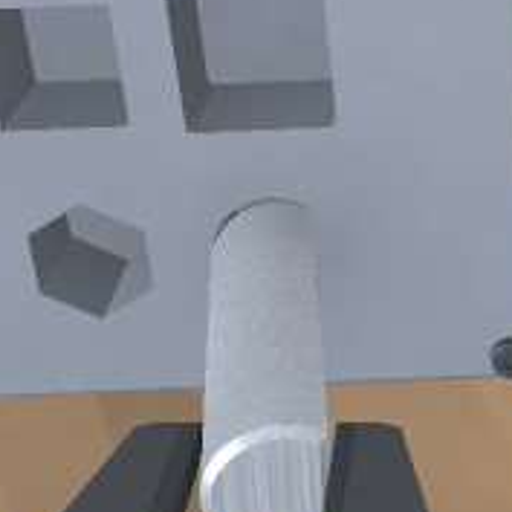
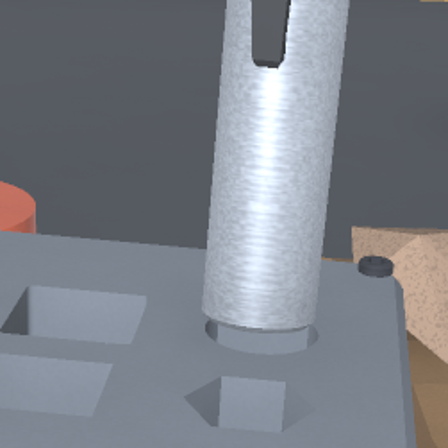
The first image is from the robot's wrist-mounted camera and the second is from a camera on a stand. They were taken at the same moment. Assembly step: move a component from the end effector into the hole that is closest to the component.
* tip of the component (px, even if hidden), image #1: (277, 255)
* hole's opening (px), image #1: (278, 254)
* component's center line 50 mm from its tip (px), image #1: (283, 467)
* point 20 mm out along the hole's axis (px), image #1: (258, 327)
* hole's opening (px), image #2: (261, 330)
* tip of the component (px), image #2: (257, 320)
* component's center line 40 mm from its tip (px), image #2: (280, 78)
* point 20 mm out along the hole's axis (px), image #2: (270, 218)
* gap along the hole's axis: 1.8 mm
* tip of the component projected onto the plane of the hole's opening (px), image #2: (256, 329)
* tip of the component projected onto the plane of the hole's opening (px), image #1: (278, 249)

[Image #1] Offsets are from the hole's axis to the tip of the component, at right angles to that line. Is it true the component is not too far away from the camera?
Yes

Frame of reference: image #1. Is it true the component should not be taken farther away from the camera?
No

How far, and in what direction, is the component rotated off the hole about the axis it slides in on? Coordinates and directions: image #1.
3 degrees clockwise

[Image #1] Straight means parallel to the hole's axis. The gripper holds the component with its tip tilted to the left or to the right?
The tip is tilted to the left.

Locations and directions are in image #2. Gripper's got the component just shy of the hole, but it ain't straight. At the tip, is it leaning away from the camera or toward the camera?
Toward

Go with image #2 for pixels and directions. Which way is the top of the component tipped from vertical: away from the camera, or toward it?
away

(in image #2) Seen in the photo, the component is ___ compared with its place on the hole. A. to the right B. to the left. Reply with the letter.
B

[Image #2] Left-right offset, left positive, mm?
0.8 mm
